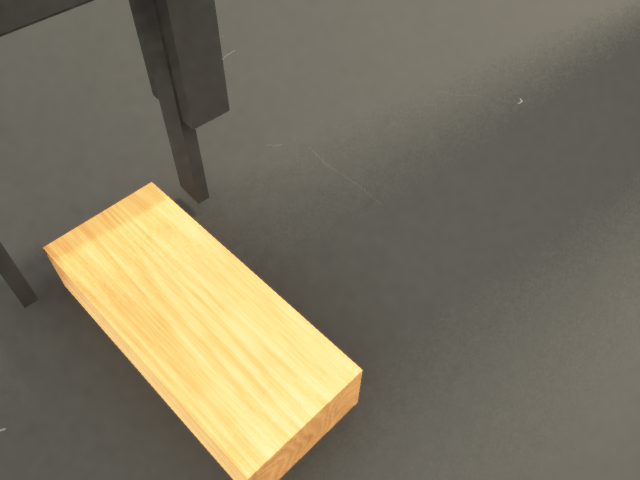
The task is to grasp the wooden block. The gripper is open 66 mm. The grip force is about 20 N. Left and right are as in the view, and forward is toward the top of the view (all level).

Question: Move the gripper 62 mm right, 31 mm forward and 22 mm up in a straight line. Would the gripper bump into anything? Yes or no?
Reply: Yes
